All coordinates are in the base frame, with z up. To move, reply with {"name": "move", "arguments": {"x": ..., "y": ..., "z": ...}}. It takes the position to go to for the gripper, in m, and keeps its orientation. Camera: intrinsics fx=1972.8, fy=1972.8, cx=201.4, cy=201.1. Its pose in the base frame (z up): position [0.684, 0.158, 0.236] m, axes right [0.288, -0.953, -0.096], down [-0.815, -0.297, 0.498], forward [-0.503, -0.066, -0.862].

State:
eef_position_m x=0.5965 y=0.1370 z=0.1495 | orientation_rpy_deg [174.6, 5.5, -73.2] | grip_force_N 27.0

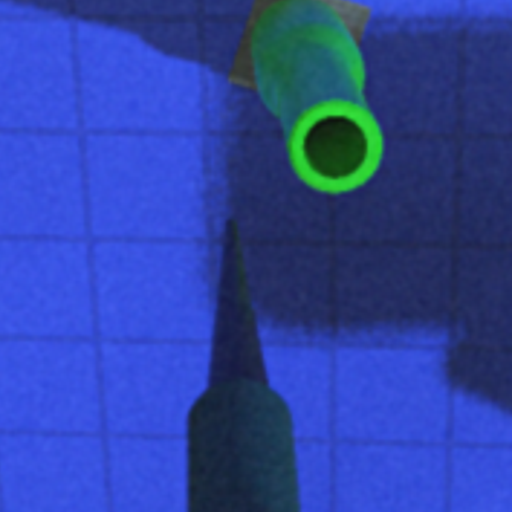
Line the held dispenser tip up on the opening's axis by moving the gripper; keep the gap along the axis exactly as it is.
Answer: {"name": "move", "arguments": {"x": 0.6053, "y": 0.1294, "z": 0.1466}}

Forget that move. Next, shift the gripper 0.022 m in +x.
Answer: {"name": "move", "arguments": {"x": 0.6185, "y": 0.1370, "z": 0.1495}}
